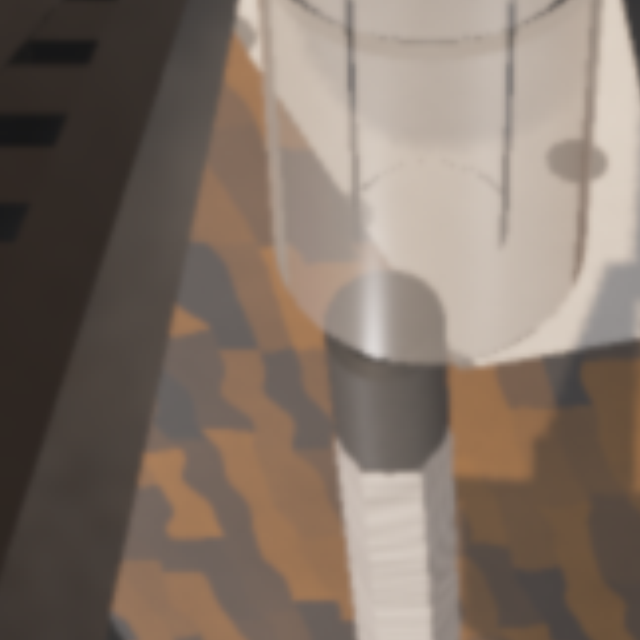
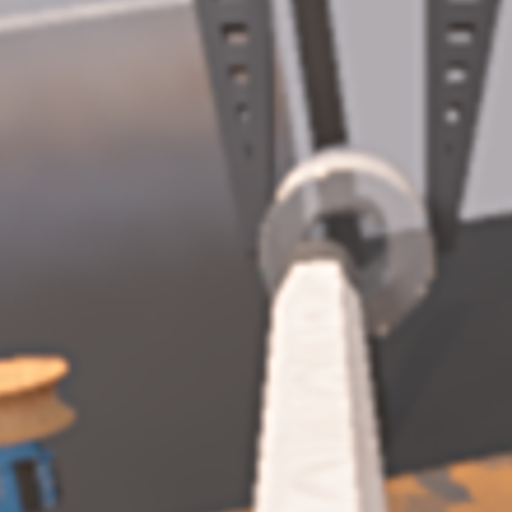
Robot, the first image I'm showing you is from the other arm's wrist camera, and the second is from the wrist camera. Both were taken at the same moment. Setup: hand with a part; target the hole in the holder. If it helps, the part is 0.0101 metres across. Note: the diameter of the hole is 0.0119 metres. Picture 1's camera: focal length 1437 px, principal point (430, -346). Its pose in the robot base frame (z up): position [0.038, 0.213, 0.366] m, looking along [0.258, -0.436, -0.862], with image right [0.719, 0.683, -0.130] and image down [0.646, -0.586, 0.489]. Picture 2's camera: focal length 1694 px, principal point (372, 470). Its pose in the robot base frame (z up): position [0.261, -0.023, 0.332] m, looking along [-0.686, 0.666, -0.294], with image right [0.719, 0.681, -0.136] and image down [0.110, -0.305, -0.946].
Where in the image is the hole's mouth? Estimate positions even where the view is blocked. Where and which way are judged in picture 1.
(430, 228)
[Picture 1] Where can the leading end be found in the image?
(384, 315)
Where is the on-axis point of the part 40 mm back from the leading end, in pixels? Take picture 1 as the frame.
(404, 583)
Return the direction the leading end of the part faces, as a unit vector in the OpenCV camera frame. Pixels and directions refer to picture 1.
[-0.03, -0.86, -0.50]
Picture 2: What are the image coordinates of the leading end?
(317, 275)
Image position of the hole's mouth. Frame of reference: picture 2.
(346, 254)
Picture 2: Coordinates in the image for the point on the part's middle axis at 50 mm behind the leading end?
(318, 370)
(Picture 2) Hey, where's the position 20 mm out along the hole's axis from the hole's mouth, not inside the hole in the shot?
(344, 275)
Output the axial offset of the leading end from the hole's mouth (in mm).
11.4 mm
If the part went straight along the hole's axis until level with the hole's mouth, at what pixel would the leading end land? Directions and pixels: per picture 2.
(319, 264)
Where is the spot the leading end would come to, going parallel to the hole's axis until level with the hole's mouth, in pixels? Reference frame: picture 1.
(382, 214)
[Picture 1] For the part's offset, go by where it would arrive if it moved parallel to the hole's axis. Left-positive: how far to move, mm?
-3.7 mm
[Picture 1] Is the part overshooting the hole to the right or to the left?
left
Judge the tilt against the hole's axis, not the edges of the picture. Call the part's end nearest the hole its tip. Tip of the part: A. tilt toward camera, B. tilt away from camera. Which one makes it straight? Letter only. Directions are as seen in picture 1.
B
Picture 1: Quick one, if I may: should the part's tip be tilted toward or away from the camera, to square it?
Away
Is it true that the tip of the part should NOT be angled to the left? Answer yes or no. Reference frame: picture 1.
yes
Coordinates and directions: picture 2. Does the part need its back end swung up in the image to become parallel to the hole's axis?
yes
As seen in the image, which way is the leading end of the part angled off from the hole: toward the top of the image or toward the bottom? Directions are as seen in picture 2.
top
